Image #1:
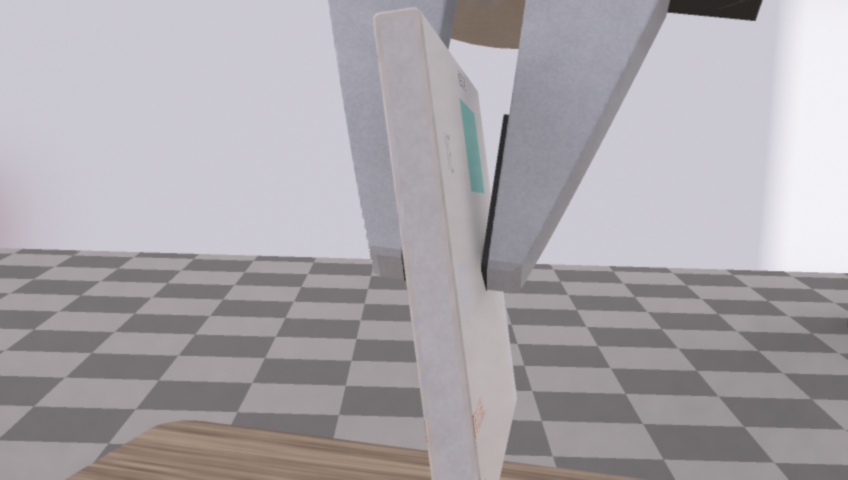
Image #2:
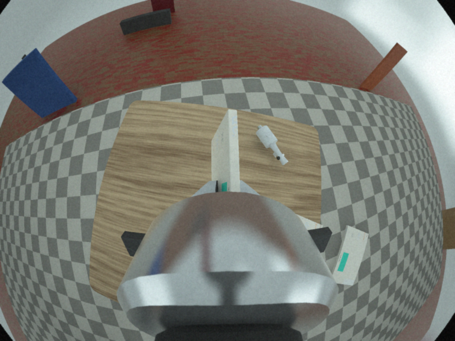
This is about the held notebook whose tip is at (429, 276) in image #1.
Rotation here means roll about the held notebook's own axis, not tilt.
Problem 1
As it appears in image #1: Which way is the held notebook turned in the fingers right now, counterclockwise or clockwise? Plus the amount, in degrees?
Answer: Counterclockwise, 14 degrees

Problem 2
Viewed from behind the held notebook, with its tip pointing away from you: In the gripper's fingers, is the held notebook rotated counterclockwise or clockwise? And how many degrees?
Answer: Clockwise, 14 degrees
